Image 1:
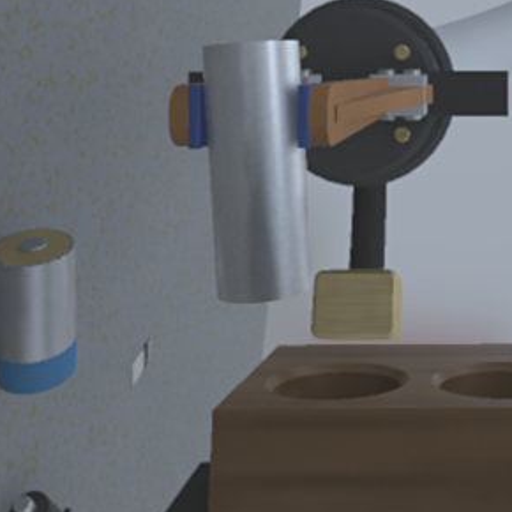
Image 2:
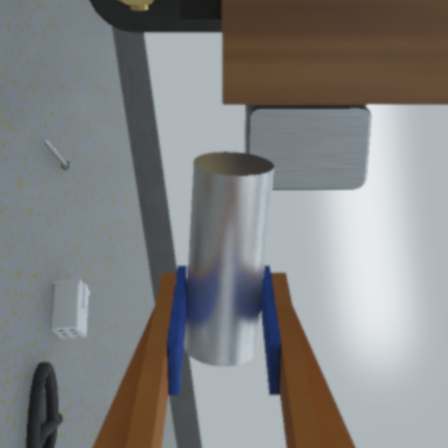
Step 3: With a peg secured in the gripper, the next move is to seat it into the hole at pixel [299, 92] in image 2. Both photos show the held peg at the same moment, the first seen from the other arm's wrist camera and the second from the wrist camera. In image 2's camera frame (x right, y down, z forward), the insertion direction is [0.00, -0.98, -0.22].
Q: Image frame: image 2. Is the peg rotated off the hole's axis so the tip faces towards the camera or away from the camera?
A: towards
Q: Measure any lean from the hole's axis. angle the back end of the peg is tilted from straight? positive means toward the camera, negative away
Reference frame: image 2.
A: -7°
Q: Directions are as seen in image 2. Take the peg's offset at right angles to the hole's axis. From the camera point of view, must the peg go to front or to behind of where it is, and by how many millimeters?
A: To behind, 5.8 mm
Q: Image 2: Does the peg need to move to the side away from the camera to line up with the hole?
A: Yes
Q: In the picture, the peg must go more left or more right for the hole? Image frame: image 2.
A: More right
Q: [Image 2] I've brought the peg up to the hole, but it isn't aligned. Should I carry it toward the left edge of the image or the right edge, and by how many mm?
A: The right edge, 12.9 mm
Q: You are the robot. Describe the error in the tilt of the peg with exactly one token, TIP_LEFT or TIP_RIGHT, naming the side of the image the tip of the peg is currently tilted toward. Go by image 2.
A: TIP_RIGHT
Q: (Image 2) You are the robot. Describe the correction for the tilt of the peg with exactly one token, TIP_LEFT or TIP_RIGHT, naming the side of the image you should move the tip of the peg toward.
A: TIP_LEFT
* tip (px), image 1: (266, 289)
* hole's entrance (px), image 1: (338, 379)
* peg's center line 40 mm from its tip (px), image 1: (251, 55)
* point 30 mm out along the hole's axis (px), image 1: (341, 191)
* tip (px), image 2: (233, 163)
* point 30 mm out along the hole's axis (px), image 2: (296, 236)
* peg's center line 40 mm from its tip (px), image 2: (220, 337)
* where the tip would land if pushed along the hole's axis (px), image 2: (234, 94)
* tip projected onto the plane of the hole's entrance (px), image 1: (263, 372)
